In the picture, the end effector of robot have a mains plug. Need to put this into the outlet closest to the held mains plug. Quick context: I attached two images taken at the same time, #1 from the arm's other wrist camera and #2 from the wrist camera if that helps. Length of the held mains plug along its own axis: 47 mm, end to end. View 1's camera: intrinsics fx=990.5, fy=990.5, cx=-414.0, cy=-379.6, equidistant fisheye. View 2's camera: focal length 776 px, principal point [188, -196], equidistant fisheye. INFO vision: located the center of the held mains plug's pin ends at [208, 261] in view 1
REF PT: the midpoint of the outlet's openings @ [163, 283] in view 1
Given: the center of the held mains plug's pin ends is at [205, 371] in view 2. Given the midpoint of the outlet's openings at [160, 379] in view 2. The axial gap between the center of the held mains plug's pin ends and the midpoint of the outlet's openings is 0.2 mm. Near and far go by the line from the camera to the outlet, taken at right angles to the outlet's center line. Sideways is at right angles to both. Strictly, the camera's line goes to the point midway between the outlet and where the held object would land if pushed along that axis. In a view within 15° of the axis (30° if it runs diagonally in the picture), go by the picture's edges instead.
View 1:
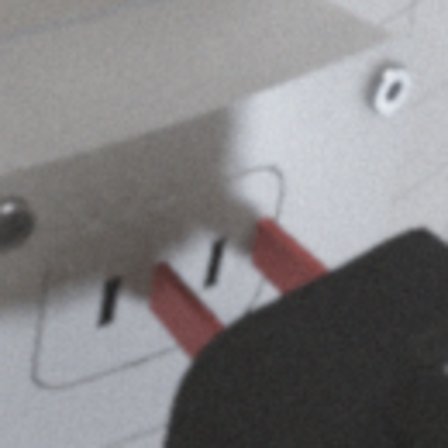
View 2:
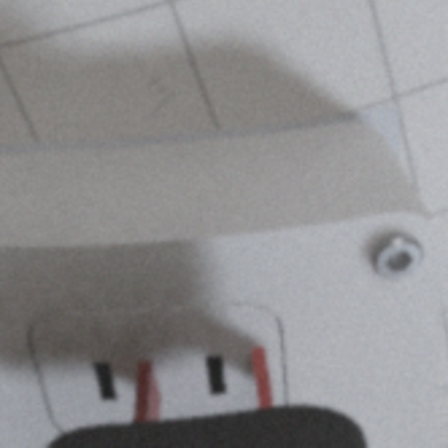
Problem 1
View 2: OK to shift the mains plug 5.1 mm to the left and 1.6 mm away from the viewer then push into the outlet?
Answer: Not yet. Turn the mains plug 3° clockwise, as seen from its tail end. Then make that move, and guide it straight in.
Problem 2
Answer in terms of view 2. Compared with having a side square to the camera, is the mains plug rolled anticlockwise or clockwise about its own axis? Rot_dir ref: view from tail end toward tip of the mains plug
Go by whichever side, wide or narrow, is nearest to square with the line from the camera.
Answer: Anticlockwise
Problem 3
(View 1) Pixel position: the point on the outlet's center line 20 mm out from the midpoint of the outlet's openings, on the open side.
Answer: [263, 399]
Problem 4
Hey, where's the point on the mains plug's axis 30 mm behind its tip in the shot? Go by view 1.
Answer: [374, 432]
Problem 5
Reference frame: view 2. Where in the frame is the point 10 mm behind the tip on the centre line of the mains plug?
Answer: [207, 430]
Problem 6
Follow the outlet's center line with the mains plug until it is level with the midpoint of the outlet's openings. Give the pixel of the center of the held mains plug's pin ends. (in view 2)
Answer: [205, 370]
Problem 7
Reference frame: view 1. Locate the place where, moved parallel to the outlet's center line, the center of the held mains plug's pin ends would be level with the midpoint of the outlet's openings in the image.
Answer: [207, 260]
